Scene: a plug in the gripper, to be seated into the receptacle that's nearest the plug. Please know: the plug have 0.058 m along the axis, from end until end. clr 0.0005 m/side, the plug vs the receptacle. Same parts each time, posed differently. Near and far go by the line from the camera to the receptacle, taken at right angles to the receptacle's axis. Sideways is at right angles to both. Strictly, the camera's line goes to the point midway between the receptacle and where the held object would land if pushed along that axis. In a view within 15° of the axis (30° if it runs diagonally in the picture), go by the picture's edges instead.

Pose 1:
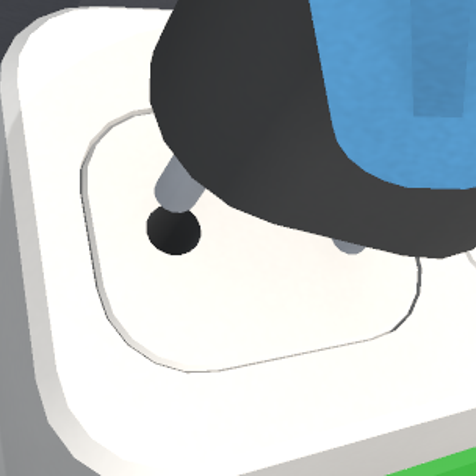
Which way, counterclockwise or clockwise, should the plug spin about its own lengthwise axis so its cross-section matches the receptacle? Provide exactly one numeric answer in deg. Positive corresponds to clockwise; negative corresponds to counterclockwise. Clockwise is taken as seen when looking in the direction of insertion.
-20.7

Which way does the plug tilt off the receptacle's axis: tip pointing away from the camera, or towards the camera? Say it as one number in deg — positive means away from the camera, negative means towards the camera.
0.0
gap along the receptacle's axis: 0.1 mm

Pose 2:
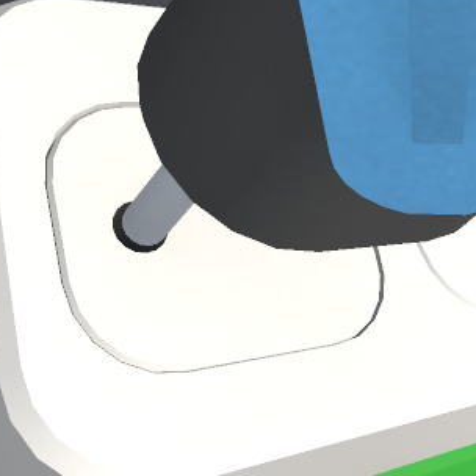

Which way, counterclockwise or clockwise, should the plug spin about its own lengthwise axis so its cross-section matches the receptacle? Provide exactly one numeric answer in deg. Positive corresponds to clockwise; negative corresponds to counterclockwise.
0.0

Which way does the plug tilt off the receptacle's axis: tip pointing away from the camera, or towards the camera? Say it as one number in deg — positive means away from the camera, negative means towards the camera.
0.0
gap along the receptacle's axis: 0.7 mm

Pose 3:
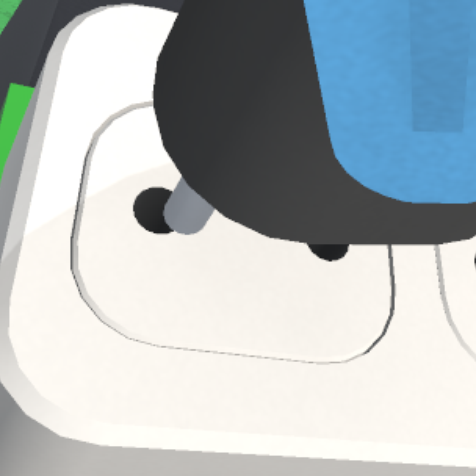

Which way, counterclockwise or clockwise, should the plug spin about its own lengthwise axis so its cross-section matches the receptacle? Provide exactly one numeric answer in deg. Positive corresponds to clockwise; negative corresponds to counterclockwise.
8.5

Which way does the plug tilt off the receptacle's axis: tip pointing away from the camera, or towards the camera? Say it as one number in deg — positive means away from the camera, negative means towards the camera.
0.8

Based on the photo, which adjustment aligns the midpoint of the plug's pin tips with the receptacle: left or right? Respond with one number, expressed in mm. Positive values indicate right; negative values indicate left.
-1.9
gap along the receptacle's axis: 4.7 mm

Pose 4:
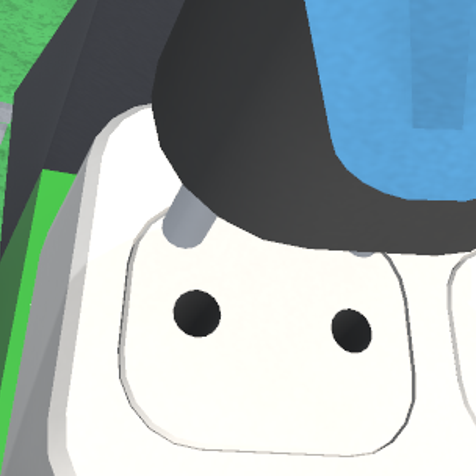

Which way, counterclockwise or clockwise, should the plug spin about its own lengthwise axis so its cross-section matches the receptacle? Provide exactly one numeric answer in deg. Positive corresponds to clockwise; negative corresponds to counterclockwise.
4.7

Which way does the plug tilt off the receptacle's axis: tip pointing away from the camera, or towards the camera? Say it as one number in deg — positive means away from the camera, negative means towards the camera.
-1.1

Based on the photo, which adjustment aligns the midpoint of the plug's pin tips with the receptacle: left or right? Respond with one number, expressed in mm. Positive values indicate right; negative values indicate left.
6.4
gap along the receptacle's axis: 15.6 mm

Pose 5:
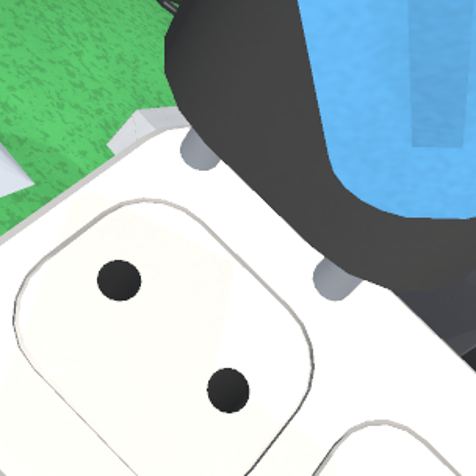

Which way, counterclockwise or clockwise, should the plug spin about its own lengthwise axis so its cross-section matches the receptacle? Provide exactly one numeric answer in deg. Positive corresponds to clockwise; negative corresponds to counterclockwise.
0.0

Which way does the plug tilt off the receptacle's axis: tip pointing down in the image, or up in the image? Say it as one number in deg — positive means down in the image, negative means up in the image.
0.0

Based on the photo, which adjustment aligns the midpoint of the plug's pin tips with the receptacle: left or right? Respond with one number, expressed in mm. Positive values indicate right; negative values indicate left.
0.1
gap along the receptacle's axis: 29.0 mm

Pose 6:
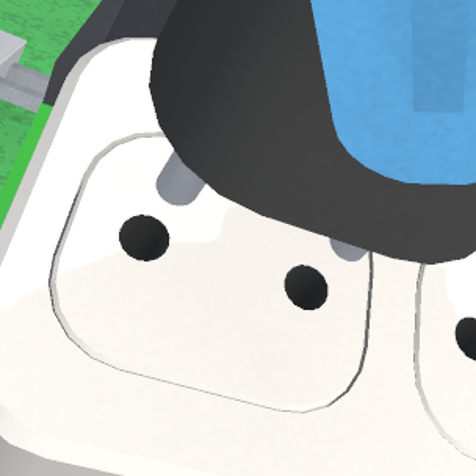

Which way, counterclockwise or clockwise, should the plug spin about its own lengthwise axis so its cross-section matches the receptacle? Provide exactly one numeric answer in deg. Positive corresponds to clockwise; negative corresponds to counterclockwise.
0.0

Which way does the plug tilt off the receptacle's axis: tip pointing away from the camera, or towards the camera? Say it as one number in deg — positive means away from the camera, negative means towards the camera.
0.0

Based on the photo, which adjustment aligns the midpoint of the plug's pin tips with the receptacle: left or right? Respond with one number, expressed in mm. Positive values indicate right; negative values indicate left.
0.0
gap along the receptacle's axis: 10.2 mm
